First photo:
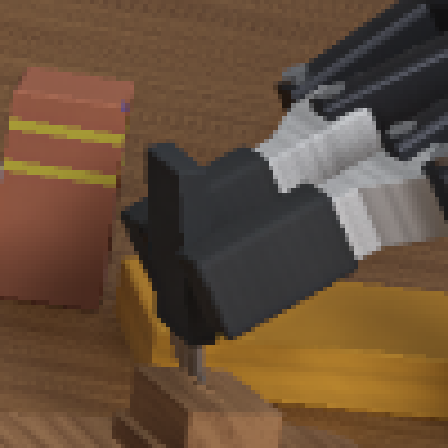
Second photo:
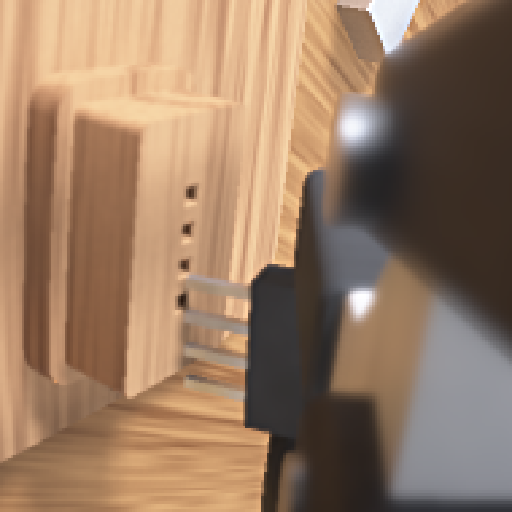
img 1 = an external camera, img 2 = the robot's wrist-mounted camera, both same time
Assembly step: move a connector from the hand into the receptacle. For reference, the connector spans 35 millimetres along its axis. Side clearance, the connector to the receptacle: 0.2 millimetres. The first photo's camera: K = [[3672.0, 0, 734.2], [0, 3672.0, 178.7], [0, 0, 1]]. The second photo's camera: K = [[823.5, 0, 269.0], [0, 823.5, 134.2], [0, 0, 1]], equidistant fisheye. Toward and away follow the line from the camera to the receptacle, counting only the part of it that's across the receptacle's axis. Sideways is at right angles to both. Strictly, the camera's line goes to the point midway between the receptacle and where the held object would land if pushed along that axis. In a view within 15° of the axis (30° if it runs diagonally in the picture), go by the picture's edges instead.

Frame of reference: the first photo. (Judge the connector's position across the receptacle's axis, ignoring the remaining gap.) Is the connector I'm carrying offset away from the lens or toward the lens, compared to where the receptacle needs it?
It's offset away from the lens.
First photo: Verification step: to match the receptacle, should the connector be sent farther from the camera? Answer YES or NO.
NO
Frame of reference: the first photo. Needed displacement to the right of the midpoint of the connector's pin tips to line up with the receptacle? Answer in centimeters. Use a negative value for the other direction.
0.34
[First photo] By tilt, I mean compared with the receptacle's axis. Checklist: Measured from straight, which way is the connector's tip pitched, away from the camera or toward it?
The tip is pitched 9° away from the camera.
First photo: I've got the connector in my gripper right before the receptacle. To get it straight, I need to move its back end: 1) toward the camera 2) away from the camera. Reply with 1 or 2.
2
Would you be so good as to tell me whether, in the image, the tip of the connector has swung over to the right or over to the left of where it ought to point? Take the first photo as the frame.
It has swung 11° over to the right.
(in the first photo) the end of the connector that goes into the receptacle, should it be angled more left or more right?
left
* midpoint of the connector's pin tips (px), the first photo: (188, 371)
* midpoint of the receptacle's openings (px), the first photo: (208, 390)
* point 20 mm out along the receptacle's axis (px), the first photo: (228, 261)
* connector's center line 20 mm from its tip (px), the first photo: (181, 248)
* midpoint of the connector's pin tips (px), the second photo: (187, 332)
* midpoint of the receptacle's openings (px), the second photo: (186, 250)
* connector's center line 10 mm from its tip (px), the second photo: (288, 353)
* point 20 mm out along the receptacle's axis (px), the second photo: (387, 322)
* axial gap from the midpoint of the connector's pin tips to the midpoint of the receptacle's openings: 0.06 cm
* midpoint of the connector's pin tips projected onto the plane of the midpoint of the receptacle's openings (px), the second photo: (181, 330)
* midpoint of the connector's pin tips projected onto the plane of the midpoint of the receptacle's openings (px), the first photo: (188, 375)
